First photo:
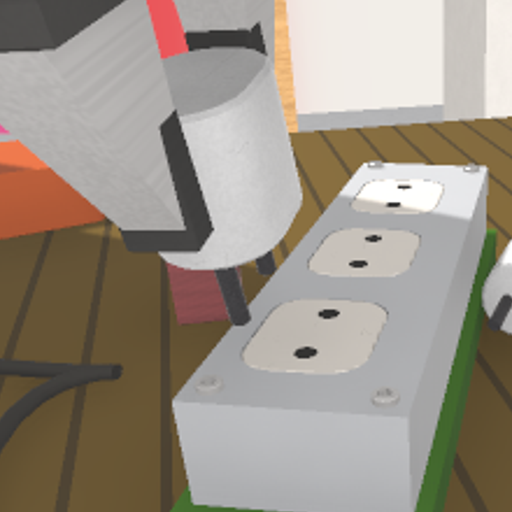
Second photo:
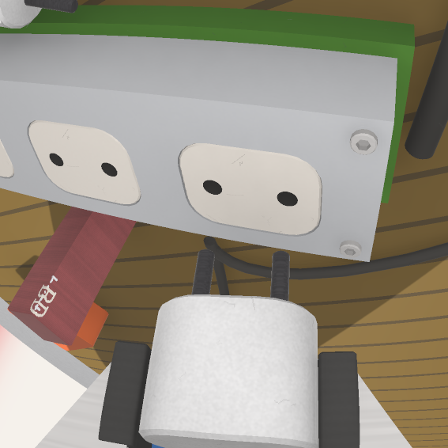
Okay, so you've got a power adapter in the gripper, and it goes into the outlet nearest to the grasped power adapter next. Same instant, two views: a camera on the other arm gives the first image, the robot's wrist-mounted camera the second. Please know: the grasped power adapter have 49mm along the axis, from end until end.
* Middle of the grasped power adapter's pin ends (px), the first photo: [255, 295]
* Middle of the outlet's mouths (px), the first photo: [317, 332]
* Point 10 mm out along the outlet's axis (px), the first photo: [313, 292]
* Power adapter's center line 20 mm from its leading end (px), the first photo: [232, 217]
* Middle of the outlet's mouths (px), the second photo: [249, 193]
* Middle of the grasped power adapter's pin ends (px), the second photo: [243, 253]
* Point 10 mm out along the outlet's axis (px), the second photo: [237, 224]
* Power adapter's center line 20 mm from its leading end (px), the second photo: [237, 325]
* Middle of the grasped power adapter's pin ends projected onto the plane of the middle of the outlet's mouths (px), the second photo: [252, 228]
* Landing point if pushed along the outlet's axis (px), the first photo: [259, 328]
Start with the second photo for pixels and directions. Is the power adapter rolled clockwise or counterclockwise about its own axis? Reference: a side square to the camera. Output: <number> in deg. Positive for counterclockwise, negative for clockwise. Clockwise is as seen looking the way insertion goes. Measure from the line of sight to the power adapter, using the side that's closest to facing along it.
+9
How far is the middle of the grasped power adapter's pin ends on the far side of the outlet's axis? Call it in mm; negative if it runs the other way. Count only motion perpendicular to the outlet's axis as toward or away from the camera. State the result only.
+13
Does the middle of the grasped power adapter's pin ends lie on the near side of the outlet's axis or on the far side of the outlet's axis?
Far side
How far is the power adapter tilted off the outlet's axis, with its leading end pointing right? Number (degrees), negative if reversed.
-11
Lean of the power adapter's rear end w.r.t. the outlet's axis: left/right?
Right
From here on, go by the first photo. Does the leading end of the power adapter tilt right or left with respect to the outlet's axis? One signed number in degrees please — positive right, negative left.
+7
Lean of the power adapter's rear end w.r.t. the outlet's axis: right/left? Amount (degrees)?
7° left
